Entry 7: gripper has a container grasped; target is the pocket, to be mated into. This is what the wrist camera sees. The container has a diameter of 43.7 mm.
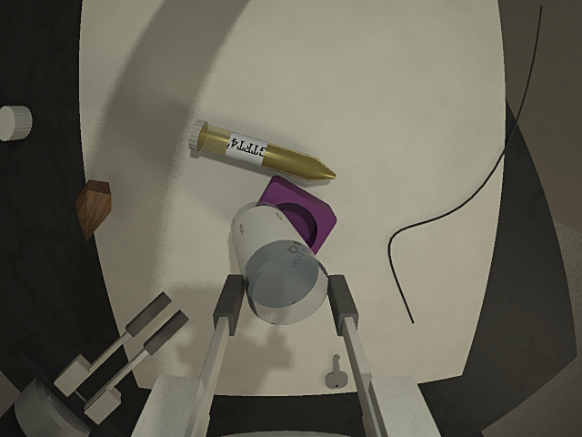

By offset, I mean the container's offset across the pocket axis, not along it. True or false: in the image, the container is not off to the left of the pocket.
False
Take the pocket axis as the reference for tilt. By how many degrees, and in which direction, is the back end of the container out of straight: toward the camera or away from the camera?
2°, away from the camera
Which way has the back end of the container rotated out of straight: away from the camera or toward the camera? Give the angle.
Away from the camera, 2°
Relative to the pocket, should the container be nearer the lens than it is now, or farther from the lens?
Farther
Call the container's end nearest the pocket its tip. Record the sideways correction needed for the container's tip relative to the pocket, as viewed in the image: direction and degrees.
Right, 15°
